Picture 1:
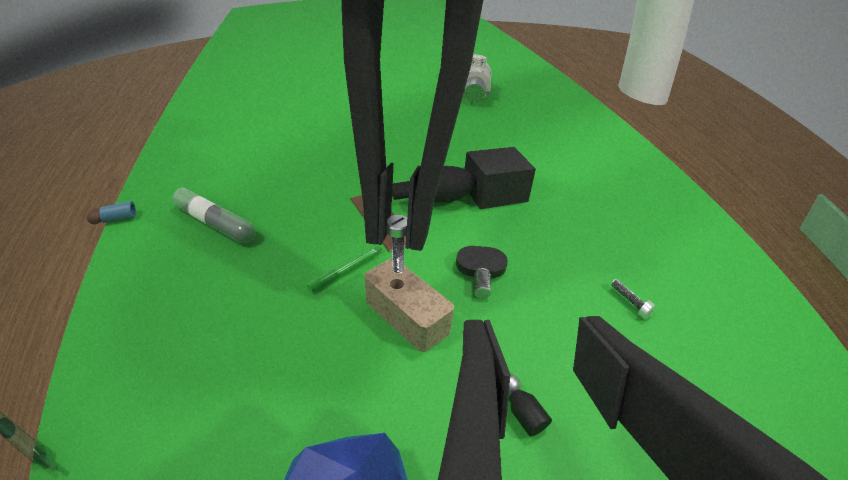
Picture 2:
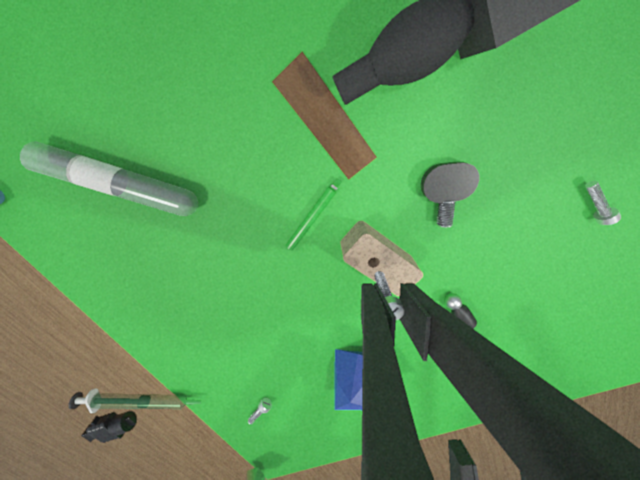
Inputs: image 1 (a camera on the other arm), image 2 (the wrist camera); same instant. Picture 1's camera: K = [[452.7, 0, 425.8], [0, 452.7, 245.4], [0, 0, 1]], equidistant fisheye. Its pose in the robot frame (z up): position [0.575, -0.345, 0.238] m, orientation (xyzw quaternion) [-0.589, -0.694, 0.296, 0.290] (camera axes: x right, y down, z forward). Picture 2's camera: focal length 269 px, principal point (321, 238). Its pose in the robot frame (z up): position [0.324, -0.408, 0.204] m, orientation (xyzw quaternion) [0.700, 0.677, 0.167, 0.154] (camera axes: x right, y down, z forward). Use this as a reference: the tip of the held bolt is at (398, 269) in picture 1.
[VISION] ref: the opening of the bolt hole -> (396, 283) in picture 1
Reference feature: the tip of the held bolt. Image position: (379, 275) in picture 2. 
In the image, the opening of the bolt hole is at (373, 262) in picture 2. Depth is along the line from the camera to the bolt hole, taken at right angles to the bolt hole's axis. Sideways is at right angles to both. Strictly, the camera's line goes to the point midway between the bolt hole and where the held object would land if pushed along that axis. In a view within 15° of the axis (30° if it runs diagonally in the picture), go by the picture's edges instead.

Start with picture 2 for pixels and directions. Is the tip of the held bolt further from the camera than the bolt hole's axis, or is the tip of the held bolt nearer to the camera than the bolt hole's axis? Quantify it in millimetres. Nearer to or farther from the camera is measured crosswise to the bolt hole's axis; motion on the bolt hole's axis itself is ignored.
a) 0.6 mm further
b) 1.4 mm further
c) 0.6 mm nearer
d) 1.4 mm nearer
b
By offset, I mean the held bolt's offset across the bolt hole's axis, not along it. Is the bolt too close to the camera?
No.
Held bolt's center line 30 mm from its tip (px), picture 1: (397, 223)
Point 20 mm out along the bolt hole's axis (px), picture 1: (397, 256)
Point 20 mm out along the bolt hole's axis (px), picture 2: (381, 281)
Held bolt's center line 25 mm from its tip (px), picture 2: (389, 303)
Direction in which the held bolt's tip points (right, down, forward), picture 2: [-0.01, -0.44, 0.90]
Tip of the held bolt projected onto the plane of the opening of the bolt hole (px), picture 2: (374, 264)
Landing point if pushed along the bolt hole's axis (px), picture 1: (397, 285)
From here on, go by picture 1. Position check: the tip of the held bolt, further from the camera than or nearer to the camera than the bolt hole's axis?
Nearer
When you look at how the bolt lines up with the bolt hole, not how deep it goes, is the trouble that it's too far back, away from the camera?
No
